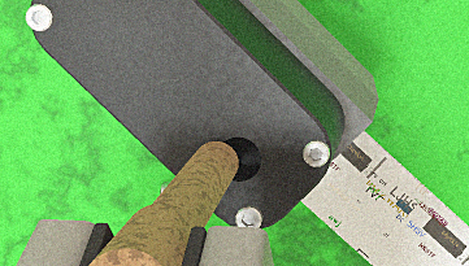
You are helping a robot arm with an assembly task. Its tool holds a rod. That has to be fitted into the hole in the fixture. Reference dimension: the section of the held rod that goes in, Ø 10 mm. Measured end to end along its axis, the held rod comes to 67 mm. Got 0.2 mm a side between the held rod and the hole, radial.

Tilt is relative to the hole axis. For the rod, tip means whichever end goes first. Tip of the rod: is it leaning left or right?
Left.
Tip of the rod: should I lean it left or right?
Right.
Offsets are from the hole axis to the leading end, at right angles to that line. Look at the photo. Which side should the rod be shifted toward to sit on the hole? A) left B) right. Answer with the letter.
B
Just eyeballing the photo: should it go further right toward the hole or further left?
It should go further right.
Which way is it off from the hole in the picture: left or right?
Left
